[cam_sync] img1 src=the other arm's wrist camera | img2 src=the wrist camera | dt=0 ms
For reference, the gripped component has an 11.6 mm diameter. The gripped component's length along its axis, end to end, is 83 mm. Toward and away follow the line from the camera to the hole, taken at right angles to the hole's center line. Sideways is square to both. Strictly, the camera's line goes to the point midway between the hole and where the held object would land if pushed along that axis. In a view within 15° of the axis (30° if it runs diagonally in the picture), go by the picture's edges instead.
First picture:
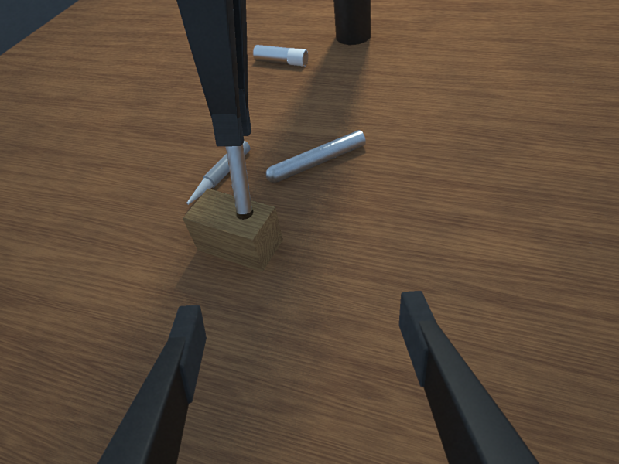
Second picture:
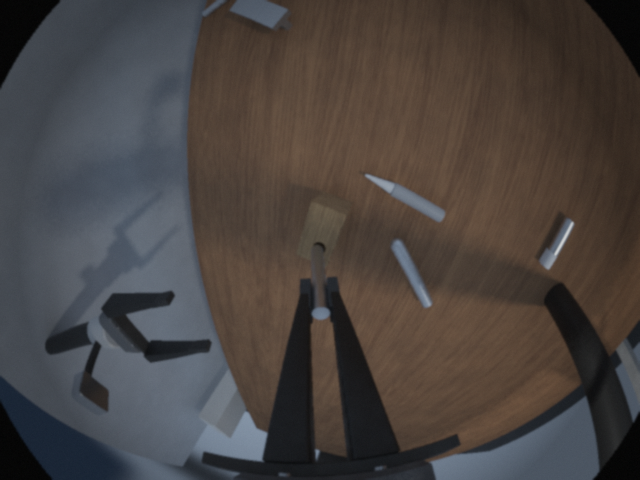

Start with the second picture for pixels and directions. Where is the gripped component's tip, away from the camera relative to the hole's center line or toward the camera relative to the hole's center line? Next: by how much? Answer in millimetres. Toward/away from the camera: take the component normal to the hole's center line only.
1 mm away
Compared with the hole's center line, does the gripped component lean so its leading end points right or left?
Left
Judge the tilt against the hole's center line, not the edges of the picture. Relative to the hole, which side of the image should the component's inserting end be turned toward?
Right
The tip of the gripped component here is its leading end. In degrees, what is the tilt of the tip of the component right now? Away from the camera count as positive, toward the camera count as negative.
+9°
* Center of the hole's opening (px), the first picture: (244, 212)
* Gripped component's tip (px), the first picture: (244, 210)
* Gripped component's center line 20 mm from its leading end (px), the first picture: (240, 185)
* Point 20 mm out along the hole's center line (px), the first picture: (238, 193)
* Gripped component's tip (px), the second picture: (316, 250)
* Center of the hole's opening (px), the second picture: (319, 247)
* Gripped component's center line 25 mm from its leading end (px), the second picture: (317, 264)
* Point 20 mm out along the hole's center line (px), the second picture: (312, 258)
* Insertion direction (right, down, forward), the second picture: [0.27, -0.46, 0.85]
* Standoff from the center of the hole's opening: 4 mm
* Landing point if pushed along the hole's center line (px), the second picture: (318, 248)
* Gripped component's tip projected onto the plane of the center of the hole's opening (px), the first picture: (245, 213)
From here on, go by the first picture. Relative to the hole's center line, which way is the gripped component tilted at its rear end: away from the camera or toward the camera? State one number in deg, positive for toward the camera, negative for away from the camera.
-17
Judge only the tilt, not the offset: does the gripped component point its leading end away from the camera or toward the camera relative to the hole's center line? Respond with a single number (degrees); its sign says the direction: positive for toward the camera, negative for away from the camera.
17
